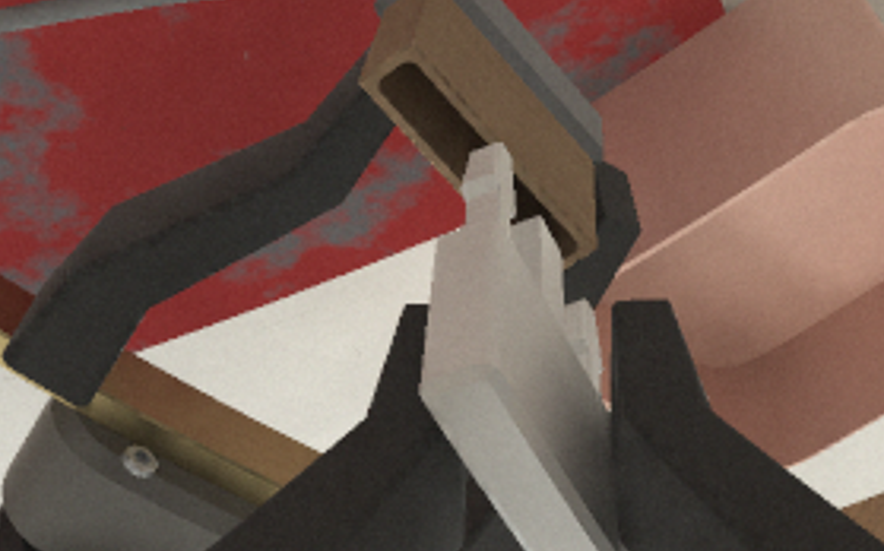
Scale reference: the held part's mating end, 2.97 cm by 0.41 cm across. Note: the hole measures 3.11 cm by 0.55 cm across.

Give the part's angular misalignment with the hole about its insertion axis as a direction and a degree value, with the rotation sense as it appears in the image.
clockwise 14 deg
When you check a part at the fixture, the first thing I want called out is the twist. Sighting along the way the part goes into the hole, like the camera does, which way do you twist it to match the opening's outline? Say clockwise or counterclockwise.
counterclockwise
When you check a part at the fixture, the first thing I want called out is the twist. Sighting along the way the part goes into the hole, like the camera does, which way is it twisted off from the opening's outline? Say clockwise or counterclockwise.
clockwise
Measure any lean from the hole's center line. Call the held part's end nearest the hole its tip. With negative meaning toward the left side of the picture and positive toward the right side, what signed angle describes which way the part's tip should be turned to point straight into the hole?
+2°
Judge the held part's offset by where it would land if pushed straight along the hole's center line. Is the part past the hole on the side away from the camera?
Yes
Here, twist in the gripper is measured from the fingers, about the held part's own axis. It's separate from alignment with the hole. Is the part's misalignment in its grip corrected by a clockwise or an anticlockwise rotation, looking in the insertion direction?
Clockwise
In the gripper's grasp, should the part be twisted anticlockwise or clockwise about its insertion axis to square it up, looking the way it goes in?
Clockwise
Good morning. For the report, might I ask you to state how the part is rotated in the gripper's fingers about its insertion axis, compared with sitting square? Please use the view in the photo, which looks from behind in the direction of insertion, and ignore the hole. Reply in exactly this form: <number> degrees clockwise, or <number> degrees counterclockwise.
23 degrees counterclockwise
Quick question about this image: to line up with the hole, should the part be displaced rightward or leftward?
It should be displaced leftward.
